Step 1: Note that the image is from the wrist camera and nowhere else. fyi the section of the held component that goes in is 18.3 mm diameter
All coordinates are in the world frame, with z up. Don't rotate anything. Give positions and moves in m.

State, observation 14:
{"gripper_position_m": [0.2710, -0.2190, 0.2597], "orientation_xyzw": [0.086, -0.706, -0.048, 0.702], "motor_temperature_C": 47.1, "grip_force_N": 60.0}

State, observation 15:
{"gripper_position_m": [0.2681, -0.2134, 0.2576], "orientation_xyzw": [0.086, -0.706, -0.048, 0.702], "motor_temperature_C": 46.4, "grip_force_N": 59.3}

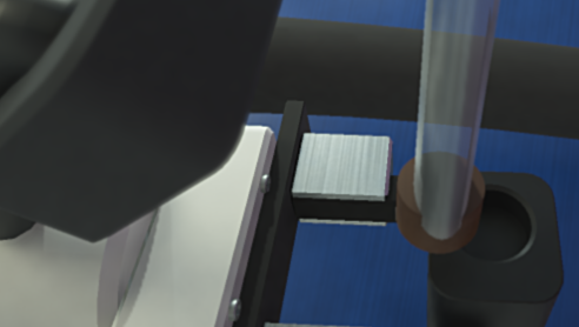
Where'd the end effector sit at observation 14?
[0.2710, -0.2190, 0.2597]
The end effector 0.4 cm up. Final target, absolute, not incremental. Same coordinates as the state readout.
[0.2681, -0.2134, 0.2616]
